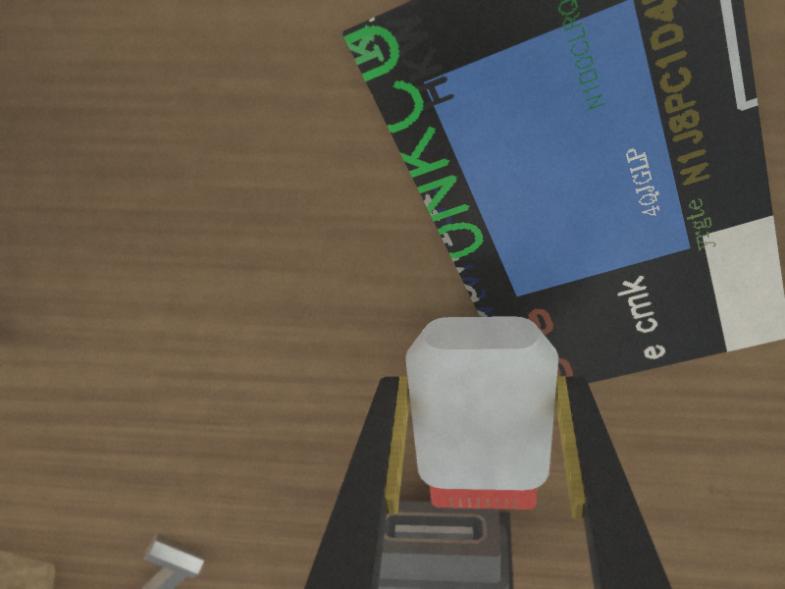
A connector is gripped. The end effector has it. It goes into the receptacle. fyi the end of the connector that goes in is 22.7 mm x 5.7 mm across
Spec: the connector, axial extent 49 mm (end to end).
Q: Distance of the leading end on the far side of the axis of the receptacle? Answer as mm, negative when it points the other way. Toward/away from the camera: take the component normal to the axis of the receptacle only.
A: -1
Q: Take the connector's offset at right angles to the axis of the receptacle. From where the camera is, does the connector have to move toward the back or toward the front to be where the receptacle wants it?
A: back
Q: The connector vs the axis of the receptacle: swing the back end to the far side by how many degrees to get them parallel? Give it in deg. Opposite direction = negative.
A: 0.0
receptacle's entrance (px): (433, 527)
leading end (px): (483, 497)
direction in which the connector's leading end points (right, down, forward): [0.09, 0.77, 0.63]
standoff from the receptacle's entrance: 13 mm
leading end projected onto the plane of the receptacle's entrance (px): (483, 531)
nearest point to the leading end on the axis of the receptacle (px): (430, 494)
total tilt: 0.0°
